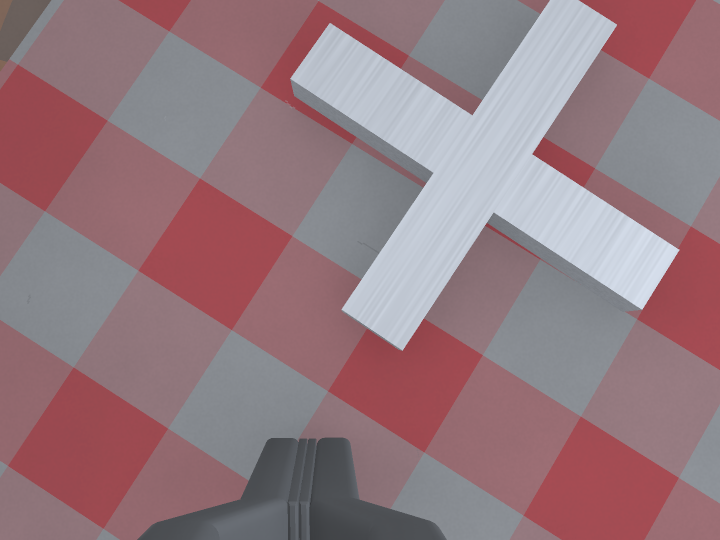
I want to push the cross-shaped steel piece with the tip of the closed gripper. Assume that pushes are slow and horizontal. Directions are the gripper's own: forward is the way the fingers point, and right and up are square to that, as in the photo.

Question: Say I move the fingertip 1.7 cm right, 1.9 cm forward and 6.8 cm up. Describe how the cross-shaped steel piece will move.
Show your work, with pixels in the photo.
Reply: The push goes from (308, 481) to (380, 185).
In the photo, it goes mostly up.
The center of mass is at (478, 169).
The push's line passes left of the center of mass.
Pushing up, left of the center of mass, turns it clockwise.
Answer: It slides, and turns clockwise by about 25° (seen from above).

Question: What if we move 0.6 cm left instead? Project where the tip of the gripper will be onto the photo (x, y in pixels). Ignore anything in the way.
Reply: (282, 481)
